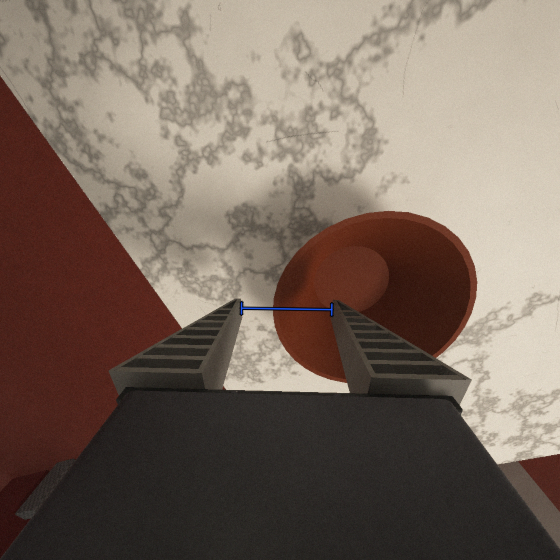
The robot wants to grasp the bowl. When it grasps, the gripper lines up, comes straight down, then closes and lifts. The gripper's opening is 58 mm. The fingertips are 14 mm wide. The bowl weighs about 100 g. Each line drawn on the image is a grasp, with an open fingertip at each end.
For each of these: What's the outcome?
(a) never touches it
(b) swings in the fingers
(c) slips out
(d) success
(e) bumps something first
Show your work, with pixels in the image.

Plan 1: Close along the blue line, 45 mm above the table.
Open fingertips: [241, 308] and [331, 309]
Way in: clear.
The fingers overlap it by 5 mm from their tips.
Width at the pads: 7 mm
Once gripped, the pads press on it about 15° from head-on.
Weight: about 100 g
Center of mass: [357, 292], 57 mm horizontally from the middle of where it's gripped
That's more twist than the pads can resist.
Answer: b
